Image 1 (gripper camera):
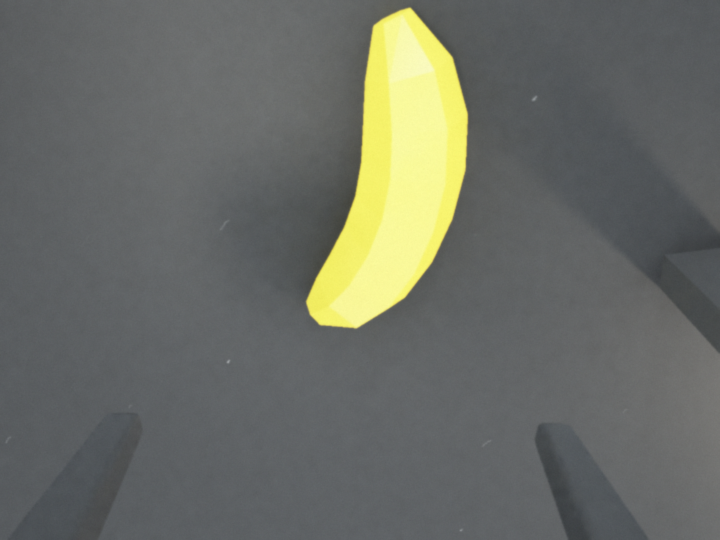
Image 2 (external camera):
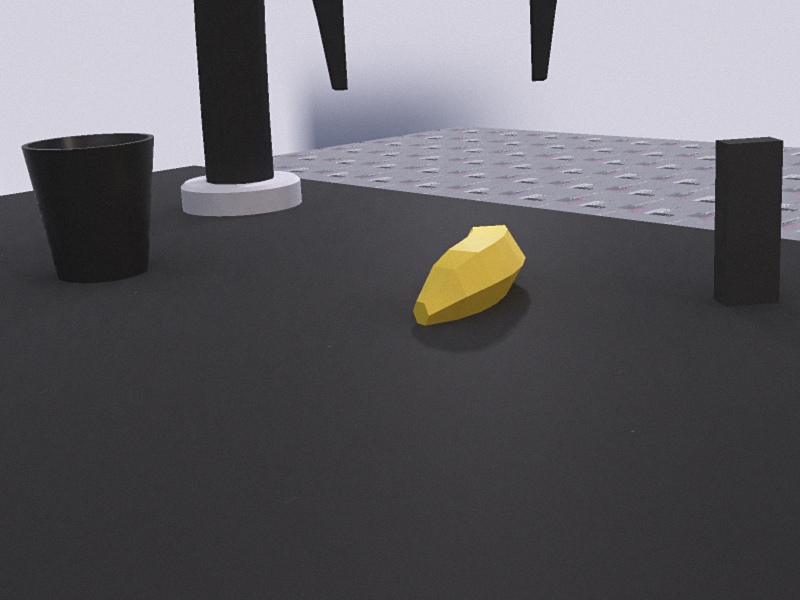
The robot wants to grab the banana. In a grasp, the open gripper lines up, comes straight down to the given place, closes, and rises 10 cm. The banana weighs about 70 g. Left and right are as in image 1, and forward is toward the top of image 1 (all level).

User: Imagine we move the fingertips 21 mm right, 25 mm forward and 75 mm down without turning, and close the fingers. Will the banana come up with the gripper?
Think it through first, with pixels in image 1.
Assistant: Open fingertips: [270, 189] and [547, 199]
Their height above the table: 33 mm
Way in: clear.
Between the pads: nothing. They close 2 mm short of it.
Answer: No

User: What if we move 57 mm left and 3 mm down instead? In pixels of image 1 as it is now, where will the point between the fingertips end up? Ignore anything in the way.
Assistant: [90, 420]

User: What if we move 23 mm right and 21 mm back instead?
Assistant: [436, 490]

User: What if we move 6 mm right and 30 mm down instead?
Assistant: [366, 346]

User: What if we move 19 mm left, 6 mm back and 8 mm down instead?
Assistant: [262, 423]
